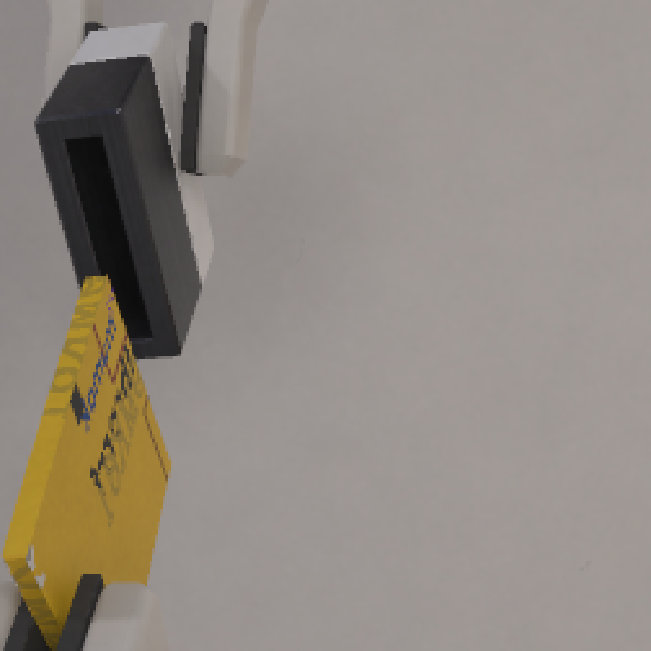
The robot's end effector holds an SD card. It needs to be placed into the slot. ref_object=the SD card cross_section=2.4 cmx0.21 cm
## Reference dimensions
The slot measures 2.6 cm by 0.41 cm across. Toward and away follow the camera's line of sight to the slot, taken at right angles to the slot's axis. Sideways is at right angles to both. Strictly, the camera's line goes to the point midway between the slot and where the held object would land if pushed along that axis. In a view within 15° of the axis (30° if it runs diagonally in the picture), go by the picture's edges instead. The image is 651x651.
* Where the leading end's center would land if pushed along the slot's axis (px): [181, 230]
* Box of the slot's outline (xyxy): [63, 137, 152, 342]
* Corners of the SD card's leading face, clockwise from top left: [85, 276], [108, 274], [171, 462], [151, 463]
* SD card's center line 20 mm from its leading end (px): [90, 538]
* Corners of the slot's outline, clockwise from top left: [63, 141], [100, 137], [152, 339], [118, 342]

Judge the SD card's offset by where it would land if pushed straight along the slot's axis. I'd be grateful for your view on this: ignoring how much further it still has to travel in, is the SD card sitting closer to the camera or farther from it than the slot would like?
closer

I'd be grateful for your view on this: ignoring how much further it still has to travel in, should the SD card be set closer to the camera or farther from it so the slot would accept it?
farther
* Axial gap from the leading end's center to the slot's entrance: 25.9 mm
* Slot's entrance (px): [109, 244]
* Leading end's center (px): [130, 374]
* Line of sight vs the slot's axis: 35°

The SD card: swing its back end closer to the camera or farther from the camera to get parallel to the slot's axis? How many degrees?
Closer, 5°

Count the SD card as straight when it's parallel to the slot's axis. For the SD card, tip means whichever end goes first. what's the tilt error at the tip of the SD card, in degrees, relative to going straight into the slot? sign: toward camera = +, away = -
+5°
